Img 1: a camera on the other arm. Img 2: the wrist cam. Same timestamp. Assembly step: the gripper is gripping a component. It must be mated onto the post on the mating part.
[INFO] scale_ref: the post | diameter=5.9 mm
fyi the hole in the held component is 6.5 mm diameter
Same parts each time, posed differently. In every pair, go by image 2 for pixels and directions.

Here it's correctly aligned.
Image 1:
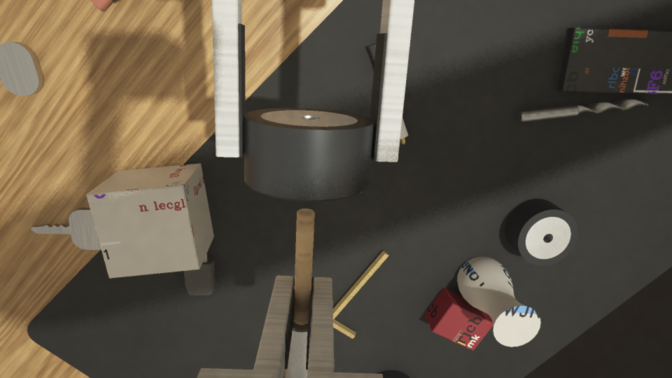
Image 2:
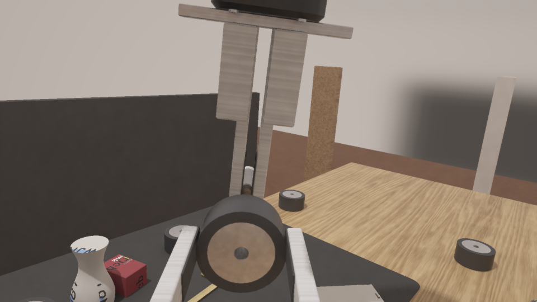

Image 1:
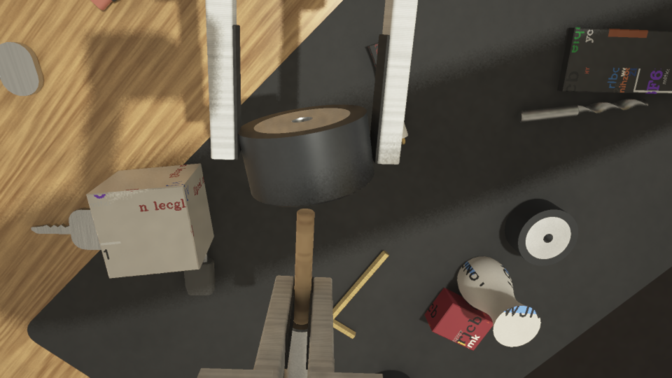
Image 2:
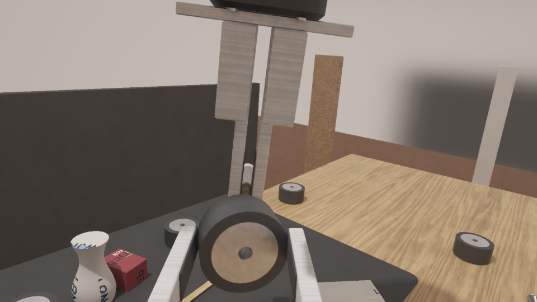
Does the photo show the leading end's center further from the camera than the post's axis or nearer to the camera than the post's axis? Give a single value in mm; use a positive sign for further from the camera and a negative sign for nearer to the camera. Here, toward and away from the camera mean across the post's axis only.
-1
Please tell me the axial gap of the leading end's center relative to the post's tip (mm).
10 mm

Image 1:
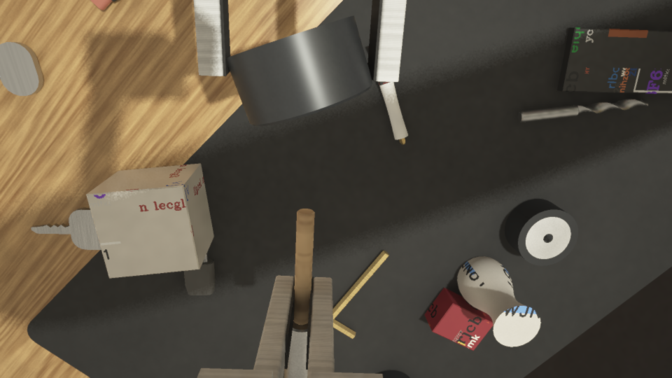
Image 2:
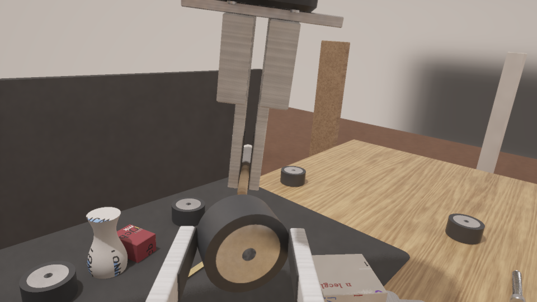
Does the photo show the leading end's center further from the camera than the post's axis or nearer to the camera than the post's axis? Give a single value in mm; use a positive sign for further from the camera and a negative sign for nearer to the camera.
2
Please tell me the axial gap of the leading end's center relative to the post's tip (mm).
35 mm

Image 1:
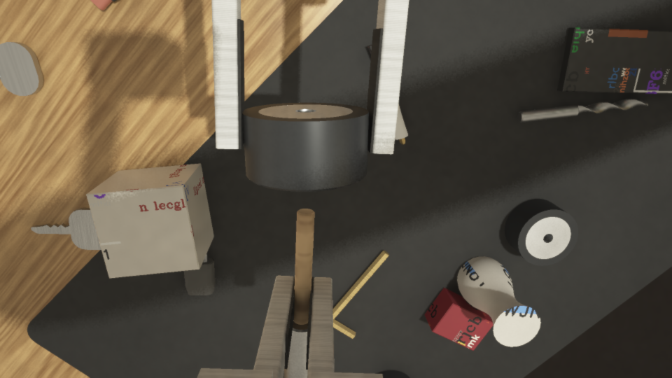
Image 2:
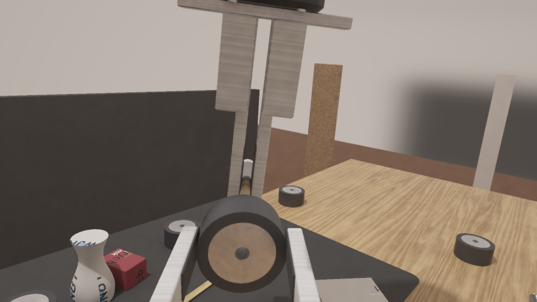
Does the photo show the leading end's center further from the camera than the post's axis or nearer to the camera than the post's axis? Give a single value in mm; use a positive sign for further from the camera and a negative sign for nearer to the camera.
4
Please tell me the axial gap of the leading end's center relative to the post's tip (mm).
12 mm
